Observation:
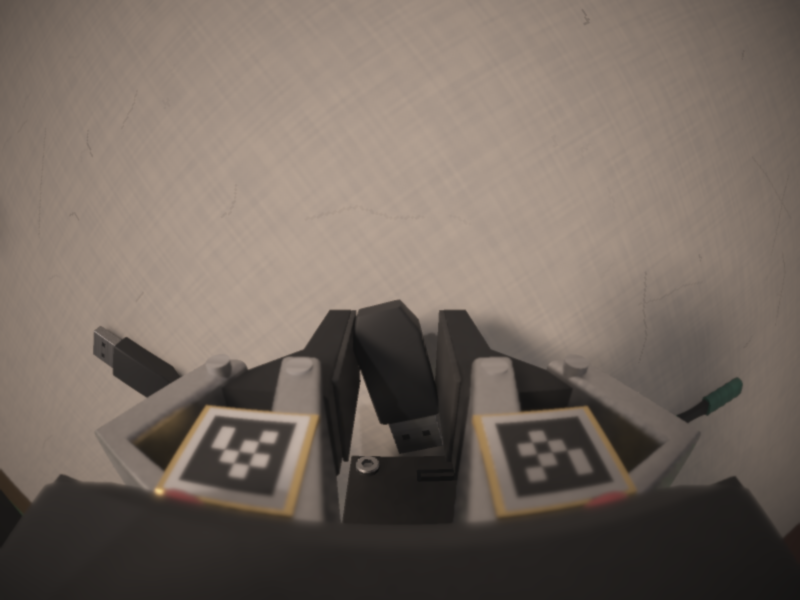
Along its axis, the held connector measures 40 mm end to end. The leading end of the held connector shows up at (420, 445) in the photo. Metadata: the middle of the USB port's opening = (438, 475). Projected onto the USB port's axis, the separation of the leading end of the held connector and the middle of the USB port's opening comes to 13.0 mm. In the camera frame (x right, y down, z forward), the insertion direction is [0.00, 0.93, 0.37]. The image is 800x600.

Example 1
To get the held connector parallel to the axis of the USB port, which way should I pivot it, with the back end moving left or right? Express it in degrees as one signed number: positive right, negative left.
15

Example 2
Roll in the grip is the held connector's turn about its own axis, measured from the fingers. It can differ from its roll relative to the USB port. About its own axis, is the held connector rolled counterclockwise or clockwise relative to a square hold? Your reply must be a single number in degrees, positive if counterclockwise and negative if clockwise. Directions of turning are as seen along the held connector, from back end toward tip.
0

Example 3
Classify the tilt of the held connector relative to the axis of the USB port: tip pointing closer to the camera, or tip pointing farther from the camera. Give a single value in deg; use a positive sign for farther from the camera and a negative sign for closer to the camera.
-1

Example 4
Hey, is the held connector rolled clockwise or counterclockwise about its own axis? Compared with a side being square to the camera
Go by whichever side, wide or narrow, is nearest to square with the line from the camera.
clockwise

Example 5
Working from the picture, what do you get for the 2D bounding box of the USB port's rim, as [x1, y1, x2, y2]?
[416, 468, 459, 481]

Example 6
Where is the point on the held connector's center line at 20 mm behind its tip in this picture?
(402, 385)

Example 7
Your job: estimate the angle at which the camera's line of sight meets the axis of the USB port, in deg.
40

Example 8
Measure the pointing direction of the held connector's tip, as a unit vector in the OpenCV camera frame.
[0.25, 0.92, 0.31]

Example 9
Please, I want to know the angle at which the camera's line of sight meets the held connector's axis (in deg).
49

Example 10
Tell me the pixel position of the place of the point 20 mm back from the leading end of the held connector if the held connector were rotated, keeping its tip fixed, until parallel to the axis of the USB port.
(423, 385)

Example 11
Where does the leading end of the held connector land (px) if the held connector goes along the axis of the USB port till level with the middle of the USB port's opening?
(419, 475)
